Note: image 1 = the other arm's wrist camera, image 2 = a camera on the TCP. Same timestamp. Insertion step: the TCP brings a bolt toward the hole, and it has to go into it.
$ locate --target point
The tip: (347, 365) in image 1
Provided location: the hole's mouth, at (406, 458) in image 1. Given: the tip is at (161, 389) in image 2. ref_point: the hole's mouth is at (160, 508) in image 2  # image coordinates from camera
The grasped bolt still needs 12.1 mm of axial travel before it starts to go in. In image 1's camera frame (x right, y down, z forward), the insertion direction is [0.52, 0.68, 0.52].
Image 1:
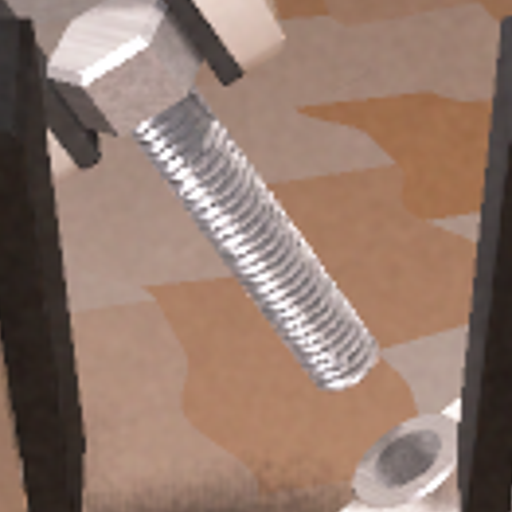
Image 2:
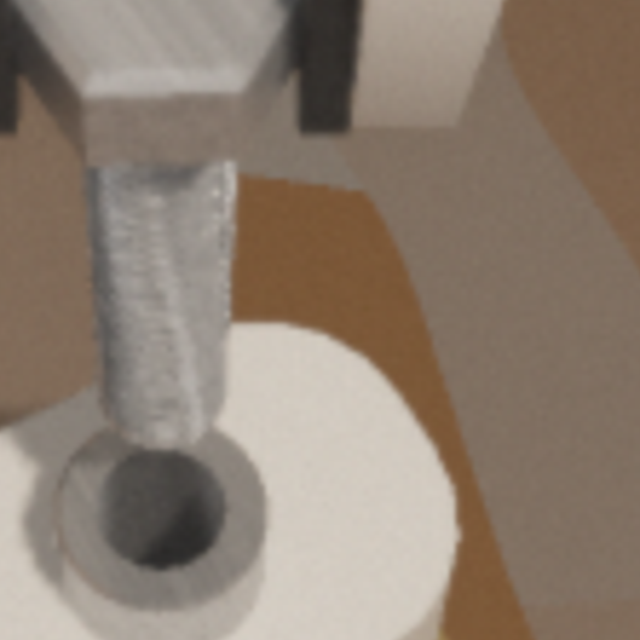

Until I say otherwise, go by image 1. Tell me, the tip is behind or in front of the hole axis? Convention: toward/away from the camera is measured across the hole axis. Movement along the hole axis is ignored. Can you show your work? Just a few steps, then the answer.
Image 1: tip at (347, 365), hole at (406, 458)
Image 2: tip at (161, 389), hole at (160, 508)
Let g be the gap along the axis, d the offset away from image 1's camera, and s the offset to the right in image 1
s ≈ 0.6 mm
In image 1 it looks 11.3 mm out along the axis: 0.83 g + 0.56 d = 11.3
In image 2 it looks 7.0 mm out along the axis: 0.41 g + 0.9 d + 0.18 s = 7.0
Solving: g = 12.2 mm, d = 2.1 mm
Final answer: behind

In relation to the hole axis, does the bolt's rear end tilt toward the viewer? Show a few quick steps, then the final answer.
If it were straight, the bolt would be seen about 59° from end-on
It's seen about 57° from end-on
Its rear end leans 59 - 57 = 2° toward the viewer, so its tip points away from the viewer
Final answer: yes
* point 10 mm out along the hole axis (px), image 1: (359, 392)
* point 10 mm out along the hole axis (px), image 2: (160, 439)
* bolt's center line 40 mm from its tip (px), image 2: (158, 37)
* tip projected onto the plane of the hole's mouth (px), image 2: (162, 475)
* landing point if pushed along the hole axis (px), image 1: (404, 446)

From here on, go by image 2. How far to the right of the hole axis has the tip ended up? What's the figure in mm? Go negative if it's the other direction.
+0.1

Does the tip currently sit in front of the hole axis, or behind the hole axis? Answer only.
behind
